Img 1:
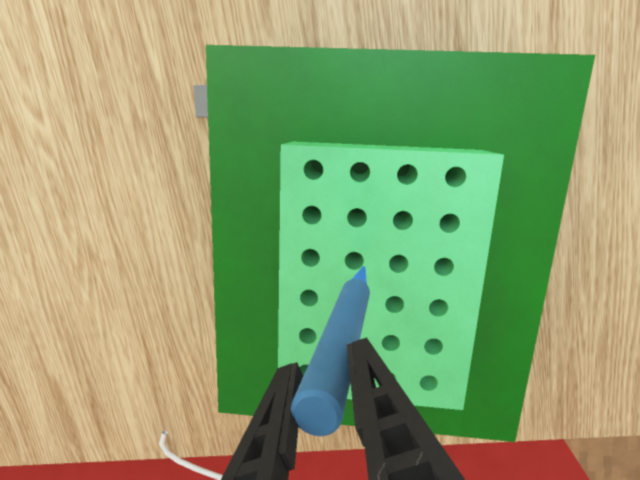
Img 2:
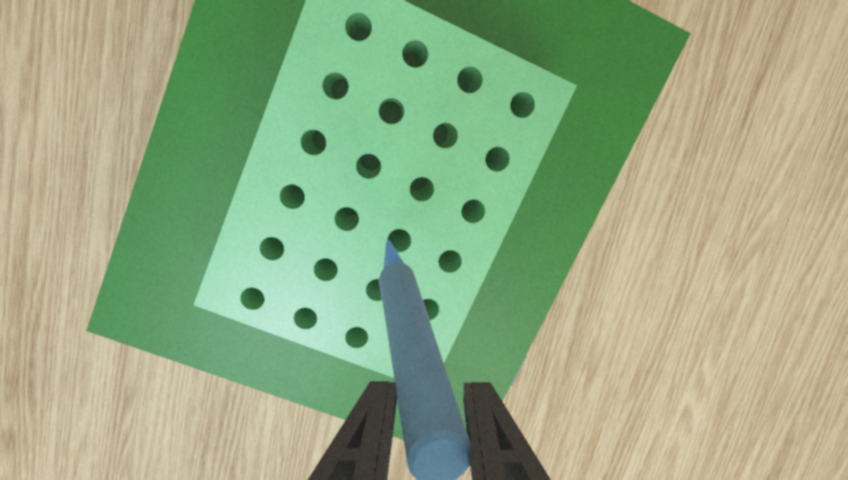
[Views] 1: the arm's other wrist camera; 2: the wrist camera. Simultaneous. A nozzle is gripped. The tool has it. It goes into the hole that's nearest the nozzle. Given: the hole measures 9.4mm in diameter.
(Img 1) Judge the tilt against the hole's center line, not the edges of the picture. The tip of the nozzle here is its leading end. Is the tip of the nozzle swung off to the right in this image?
Yes.
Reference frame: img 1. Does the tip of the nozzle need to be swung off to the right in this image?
No.
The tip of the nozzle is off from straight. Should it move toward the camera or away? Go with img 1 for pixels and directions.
toward
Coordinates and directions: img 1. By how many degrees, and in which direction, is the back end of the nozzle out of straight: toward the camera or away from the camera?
4°, toward the camera
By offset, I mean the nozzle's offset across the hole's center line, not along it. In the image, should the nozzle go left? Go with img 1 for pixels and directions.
Yes
